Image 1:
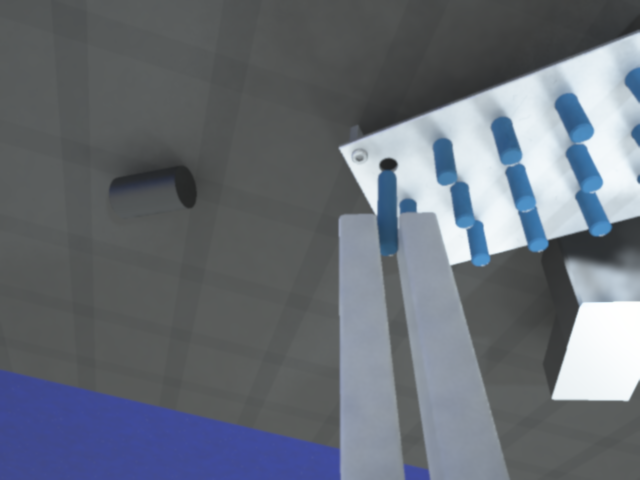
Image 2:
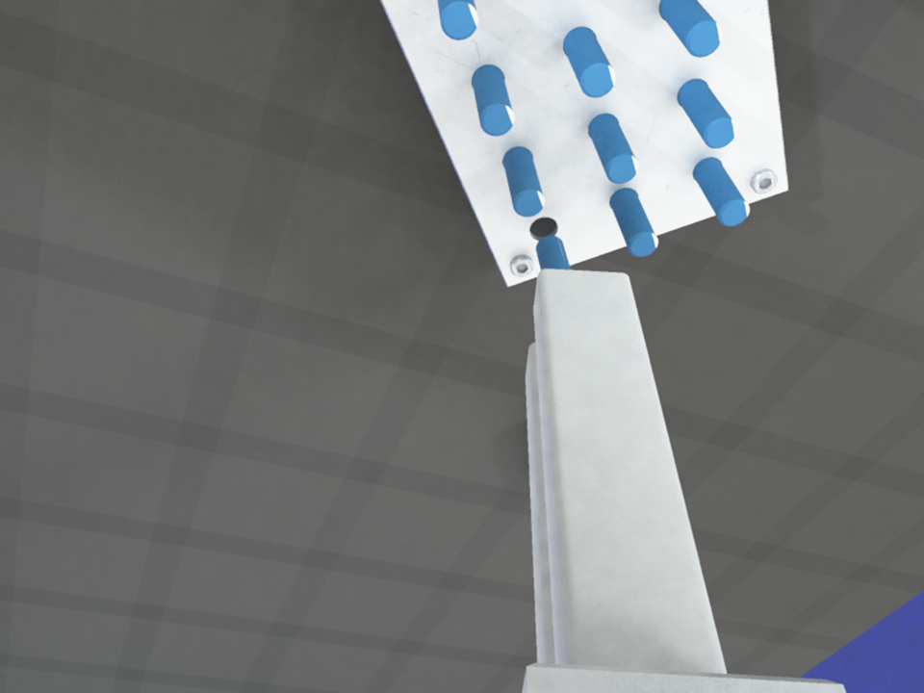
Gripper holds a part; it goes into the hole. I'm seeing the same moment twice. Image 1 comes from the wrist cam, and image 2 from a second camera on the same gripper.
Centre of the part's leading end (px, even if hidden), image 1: (387, 177)
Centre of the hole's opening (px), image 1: (388, 165)
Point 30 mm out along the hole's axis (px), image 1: (388, 221)
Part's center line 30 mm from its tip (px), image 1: (387, 236)
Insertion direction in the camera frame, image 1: [0.10, -0.69, 0.72]
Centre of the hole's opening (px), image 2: (543, 229)
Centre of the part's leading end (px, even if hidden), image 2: (549, 245)
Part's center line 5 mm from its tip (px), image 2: (552, 258)
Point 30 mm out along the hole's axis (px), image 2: (565, 309)
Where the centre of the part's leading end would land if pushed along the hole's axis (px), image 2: (545, 230)
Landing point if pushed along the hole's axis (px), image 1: (387, 166)
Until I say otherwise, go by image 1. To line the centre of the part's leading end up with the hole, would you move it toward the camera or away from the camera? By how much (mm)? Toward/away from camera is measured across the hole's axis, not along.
Toward, 0.4 mm
